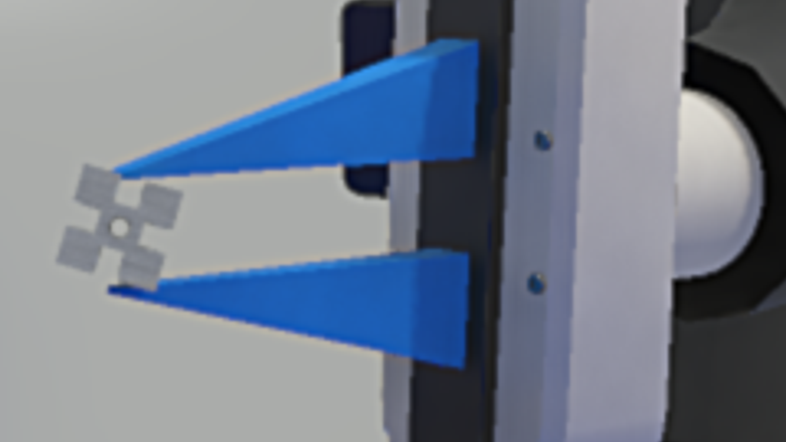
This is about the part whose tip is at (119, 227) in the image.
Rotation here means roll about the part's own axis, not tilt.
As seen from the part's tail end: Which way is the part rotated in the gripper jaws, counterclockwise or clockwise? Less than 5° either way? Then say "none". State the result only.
Counterclockwise

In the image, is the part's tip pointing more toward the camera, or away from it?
Toward

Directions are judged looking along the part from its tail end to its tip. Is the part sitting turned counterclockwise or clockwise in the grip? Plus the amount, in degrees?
Counterclockwise, 14°
